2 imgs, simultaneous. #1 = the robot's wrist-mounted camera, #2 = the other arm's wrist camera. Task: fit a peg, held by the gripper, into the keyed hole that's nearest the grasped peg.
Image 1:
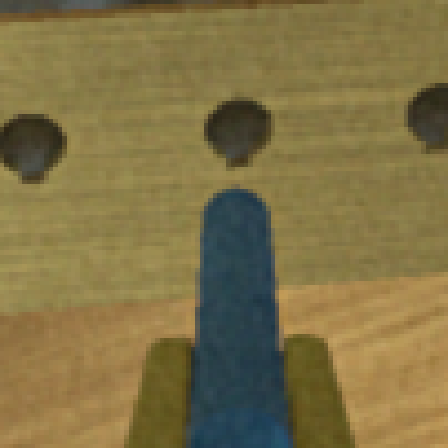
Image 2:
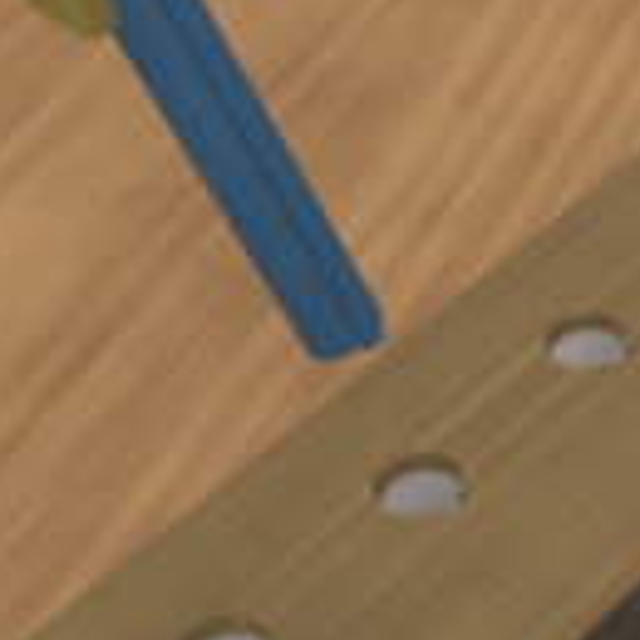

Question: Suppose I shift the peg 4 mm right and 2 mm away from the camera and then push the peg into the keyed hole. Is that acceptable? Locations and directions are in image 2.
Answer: Not yet. Tilt the peg's tail end 14° right and 6° towards the camera, pivoting on its tip. Then make that move, and slide it straight in.
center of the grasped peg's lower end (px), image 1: [236, 220]
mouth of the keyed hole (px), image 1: [238, 129]
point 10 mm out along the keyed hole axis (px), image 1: [247, 159]
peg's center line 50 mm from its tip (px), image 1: [238, 369]
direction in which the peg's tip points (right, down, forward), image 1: [-0.03, -0.22, 0.97]
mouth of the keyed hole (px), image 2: [417, 483]
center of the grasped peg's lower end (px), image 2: [344, 331]
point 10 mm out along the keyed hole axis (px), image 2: [404, 428]
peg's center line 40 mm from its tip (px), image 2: [182, 58]
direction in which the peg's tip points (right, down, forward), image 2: [0.29, 0.74, 0.61]
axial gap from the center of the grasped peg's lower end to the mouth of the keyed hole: 29 mm
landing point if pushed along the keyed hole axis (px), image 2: [386, 501]
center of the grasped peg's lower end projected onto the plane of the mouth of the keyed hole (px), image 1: [210, 125]
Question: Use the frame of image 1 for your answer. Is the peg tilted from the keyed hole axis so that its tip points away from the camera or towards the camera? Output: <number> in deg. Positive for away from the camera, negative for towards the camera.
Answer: 15
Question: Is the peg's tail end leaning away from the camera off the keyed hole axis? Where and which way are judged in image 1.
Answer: no
